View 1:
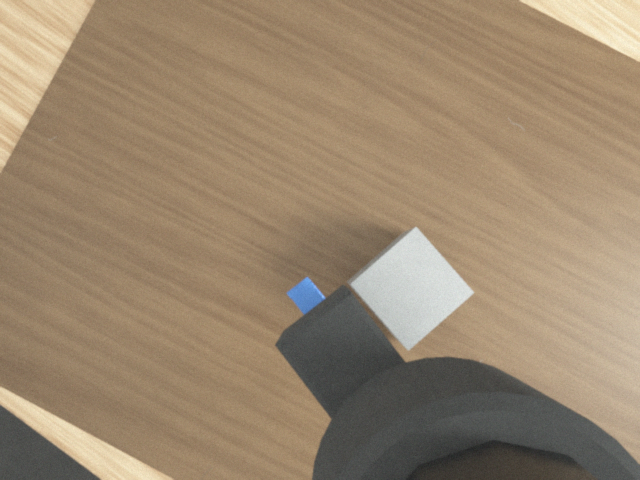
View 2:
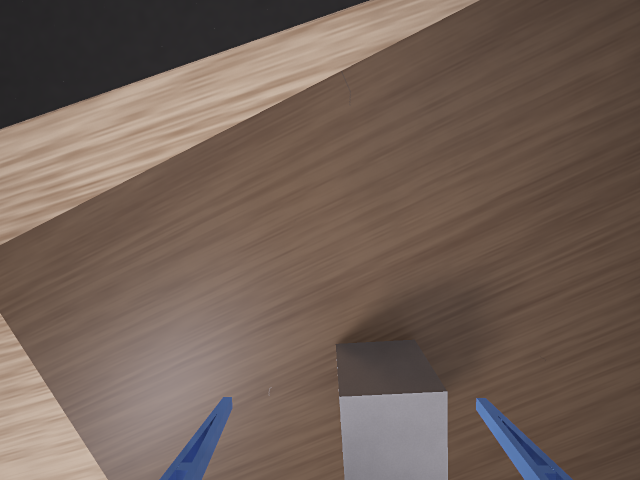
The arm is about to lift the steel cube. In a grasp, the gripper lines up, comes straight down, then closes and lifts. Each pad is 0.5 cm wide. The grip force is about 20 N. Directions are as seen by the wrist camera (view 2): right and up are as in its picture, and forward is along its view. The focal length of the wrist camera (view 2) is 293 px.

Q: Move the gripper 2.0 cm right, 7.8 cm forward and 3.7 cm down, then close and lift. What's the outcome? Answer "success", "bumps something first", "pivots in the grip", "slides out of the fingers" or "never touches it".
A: success

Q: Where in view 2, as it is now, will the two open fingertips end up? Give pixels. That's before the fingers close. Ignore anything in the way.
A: (298, 393) and (443, 394)

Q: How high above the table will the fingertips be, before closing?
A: 1.6 cm

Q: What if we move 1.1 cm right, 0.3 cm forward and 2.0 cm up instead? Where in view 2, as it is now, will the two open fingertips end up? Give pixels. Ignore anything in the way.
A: (262, 347) and (501, 347)

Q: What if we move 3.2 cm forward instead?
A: (251, 367) and (441, 367)

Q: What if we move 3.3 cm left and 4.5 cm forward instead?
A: (197, 356) and (370, 356)

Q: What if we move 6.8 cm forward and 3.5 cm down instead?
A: (265, 398) and (416, 398)

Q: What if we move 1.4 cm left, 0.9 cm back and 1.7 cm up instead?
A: (183, 369) and (449, 370)

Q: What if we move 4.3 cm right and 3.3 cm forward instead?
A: (337, 366) and (527, 366)

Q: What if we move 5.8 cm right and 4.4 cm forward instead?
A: (364, 357) and (541, 357)

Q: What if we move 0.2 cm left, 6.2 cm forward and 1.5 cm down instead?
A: (259, 370) and (417, 370)
